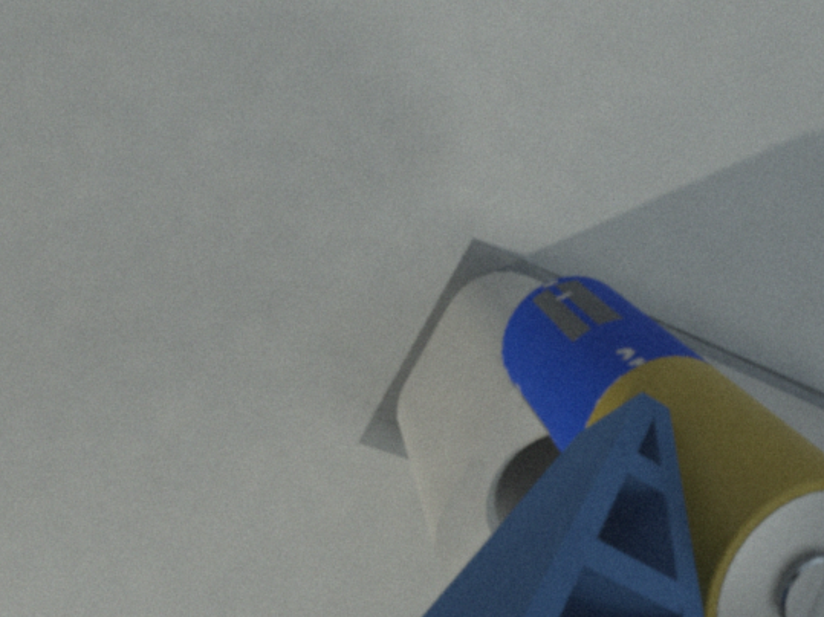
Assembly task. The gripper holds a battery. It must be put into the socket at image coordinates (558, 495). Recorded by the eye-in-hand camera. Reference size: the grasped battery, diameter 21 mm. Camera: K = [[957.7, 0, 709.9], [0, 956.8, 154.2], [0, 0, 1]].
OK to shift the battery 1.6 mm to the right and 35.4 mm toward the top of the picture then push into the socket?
Not yet. That move goes the wrong way. Swing the battery's tail end 2° toward the bottom of the picture, pivoting on its tip. Shift the battery 1.6 mm to the right and 35.4 mm toward the bottom of the picture. Then guide it straight in.
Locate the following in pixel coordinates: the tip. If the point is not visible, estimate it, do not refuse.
[568, 340]
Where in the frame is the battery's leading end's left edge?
[501, 353]
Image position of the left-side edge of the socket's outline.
[496, 509]
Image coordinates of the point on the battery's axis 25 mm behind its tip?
[627, 401]
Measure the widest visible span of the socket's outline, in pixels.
131
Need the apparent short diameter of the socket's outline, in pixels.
104
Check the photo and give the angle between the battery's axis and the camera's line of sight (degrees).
27
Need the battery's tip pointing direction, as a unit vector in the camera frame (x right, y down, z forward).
[-0.44, -0.15, 0.88]
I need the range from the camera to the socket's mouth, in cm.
18.3 cm
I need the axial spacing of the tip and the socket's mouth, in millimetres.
15.2
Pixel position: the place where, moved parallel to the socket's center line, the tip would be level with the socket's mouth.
[542, 308]
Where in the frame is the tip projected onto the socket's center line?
[584, 541]
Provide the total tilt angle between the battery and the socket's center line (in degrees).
3
